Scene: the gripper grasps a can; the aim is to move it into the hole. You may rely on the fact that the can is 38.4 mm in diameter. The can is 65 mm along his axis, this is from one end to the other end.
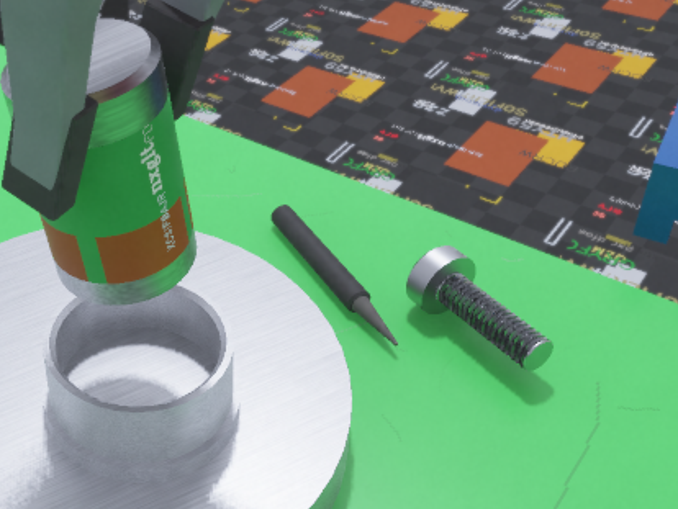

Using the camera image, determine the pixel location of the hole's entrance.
(136, 337)
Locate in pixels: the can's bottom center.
(127, 258)
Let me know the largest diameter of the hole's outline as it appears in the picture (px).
166
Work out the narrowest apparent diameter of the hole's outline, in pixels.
119
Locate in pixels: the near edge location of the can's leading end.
(130, 304)
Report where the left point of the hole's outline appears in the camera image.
(54, 341)
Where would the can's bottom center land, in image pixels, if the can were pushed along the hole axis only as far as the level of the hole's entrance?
(131, 324)
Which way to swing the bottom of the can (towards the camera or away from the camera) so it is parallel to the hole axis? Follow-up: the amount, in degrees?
3° towards
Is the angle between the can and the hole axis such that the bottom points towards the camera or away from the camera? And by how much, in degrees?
3° away
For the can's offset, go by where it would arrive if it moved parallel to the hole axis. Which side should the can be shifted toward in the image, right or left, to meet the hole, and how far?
Right, 1.3 mm
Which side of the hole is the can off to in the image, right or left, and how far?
Left, 1.3 mm
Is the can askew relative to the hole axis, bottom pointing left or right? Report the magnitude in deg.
7° right
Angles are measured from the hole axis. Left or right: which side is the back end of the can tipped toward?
Left
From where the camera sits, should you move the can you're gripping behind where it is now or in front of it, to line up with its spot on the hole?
In front
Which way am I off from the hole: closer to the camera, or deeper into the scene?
Deeper into the scene.
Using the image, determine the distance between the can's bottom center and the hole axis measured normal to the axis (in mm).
5.6
